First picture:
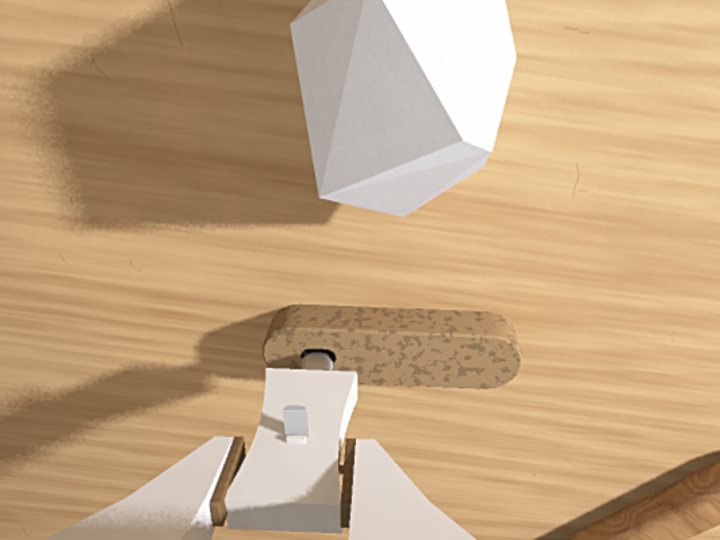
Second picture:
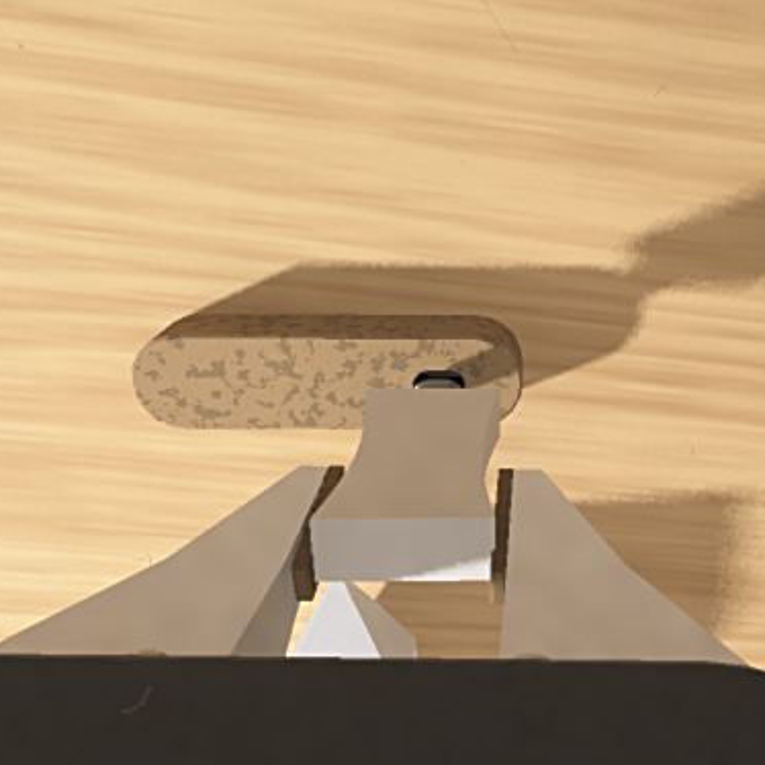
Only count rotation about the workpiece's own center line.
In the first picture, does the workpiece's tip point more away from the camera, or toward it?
Away
